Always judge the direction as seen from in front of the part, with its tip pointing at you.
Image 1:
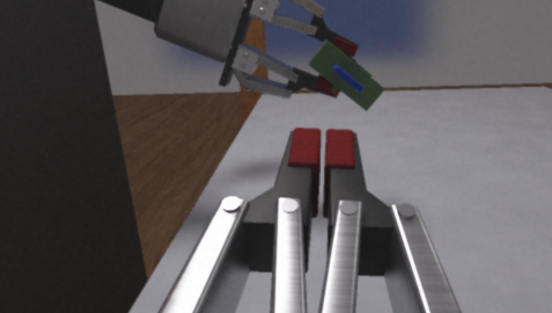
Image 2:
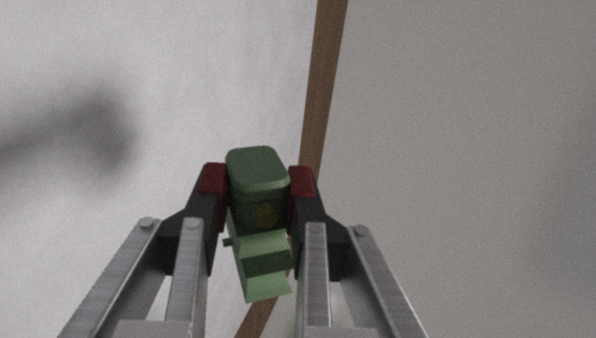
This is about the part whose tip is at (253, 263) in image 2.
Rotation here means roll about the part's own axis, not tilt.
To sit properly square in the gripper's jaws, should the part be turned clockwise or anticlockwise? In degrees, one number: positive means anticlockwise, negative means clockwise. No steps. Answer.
16.6
